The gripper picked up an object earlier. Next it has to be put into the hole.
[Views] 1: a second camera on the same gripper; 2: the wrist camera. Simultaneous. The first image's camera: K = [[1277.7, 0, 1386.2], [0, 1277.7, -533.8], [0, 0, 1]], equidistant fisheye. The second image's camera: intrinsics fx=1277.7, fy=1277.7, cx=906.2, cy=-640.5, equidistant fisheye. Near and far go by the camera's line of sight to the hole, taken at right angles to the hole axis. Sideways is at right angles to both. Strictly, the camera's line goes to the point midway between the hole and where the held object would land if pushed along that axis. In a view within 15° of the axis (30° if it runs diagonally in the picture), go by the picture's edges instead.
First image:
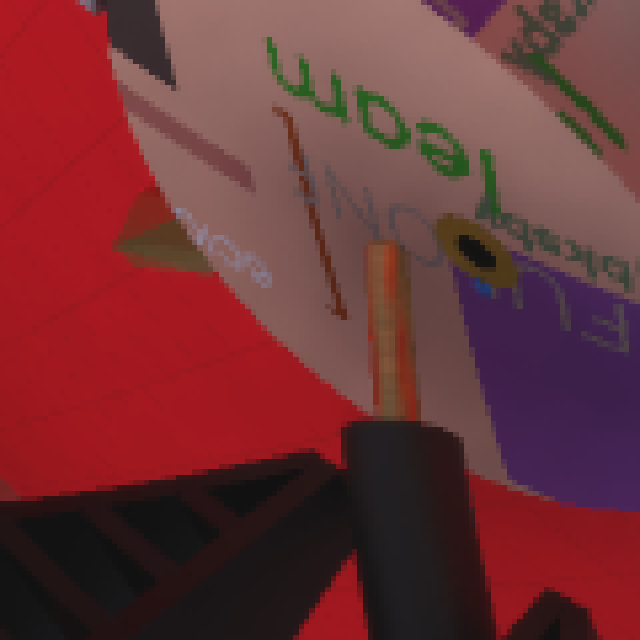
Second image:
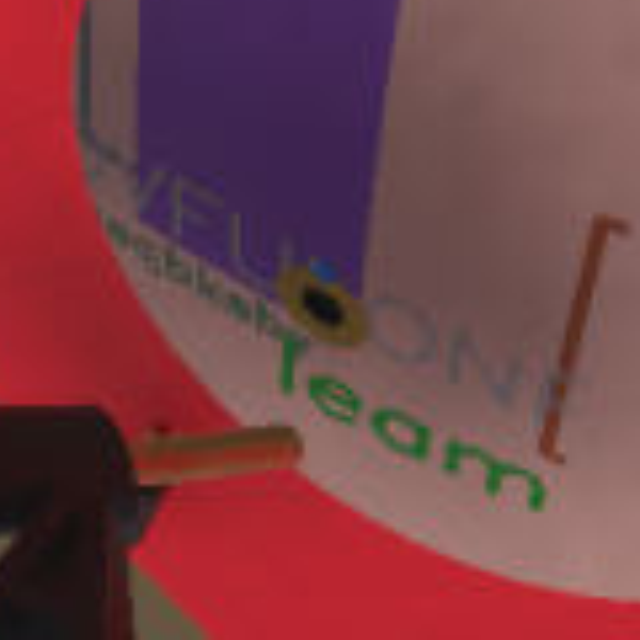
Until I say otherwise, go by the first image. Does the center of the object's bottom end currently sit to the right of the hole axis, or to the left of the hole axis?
Left

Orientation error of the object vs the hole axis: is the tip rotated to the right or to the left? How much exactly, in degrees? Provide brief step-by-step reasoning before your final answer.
Tip at [386, 245]
30 mm back along its center line: [422, 579]
If it were straight, that would be at [209, 485]
The difference has a component of 232.1 px to the right
At about 14.07 px/mm, that's 232.1 / 14.07 = 16.5 mm
Its tail end leans asin(16.5 / 30) = 33° that way, so its tip points to the left
=> 33° left

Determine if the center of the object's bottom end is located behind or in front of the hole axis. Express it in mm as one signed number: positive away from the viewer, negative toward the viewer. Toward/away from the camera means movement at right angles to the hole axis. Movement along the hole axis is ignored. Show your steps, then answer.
The first image: tip at [386, 245], hole at [476, 252]
The second image: tip at [295, 443], hole at [322, 307]
Let g be the gap along the axis, d the offset away from the first image's camera, and s the offset to the right in the first image
s ≈ -6.8 mm
In the first image it looks 5.1 mm out along the axis: 0.85 g + 0.52 d + 0.02 s = 5.1
In the second image it looks 11.9 mm out along the axis: 0.81 g - 0.59 d - 0.08 s = 11.9
Solving: g = 9.7 mm, d = -5.9 mm
=> -5.9
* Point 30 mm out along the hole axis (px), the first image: [326, 475]
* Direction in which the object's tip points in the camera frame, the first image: [-0.46, -0.51, 0.72]
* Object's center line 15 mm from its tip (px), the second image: [141, 462]
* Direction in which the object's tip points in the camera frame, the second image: [0.51, 0.39, 0.77]
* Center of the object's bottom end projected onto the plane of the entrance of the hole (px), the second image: [348, 378]
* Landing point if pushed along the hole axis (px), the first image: [437, 179]

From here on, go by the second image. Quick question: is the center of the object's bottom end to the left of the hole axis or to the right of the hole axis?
Right

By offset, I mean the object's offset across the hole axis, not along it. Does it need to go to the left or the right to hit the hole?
left
